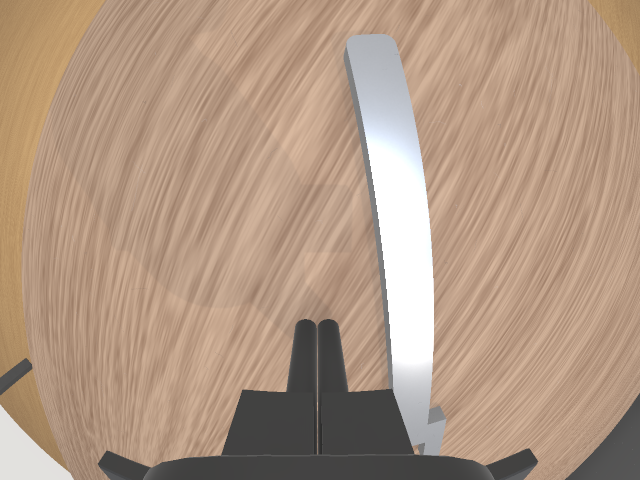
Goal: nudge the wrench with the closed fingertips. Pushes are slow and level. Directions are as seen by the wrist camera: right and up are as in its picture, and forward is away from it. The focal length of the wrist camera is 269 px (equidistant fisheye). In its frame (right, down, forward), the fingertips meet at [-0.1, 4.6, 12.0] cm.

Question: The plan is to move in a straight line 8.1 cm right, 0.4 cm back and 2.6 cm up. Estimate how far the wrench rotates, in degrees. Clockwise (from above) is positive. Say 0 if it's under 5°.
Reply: 25

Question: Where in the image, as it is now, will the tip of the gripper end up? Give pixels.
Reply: [481, 279]
